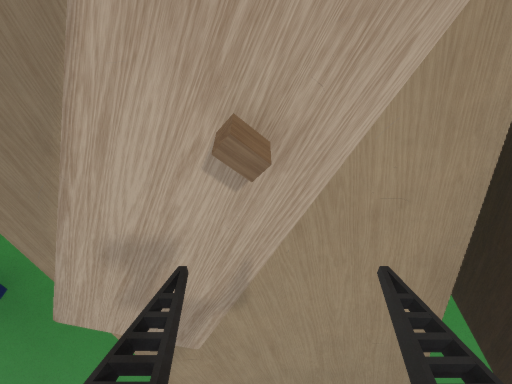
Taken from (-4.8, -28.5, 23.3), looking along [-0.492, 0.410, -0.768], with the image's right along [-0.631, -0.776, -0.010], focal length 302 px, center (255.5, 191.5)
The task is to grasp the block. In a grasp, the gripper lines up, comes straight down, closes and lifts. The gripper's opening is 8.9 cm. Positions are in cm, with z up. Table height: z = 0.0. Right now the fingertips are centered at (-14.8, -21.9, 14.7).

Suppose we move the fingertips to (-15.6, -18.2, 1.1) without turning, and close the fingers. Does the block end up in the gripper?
No

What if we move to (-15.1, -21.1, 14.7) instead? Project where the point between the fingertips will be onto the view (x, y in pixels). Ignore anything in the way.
(272, 279)

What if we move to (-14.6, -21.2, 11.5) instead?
(267, 224)
